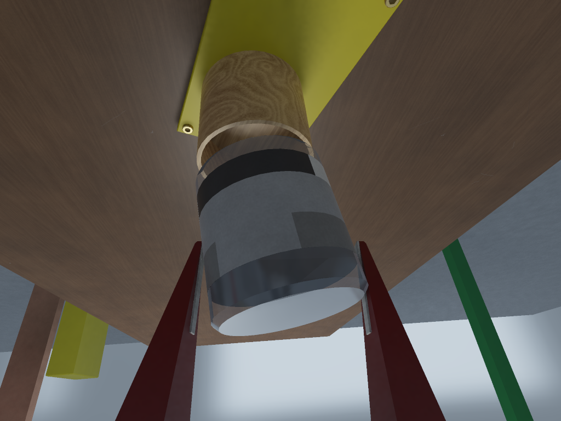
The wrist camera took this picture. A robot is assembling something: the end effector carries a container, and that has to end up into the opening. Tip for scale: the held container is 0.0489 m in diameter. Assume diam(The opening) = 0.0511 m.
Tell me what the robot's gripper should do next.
Swing the container's tail end 8° left, pivoting on its leading end. Shift the container 1.0 mm left and 17.8 mm away from the camera. Then push it straight in.
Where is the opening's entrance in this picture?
[256, 164]
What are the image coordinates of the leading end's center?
[259, 177]
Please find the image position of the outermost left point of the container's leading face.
[201, 187]
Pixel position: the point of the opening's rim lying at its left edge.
[202, 166]
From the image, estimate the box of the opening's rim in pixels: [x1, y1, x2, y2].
[201, 123, 309, 194]
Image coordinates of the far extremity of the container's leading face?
[261, 207]
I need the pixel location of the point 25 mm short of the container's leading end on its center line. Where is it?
[273, 233]
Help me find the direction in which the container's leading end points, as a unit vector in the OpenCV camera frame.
[-0.23, -0.84, 0.50]
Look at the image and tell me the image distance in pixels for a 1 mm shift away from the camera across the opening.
1.4
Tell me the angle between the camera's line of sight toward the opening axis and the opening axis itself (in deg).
50
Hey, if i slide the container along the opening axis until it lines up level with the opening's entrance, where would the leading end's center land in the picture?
[257, 137]
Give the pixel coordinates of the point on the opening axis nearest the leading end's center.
[258, 202]
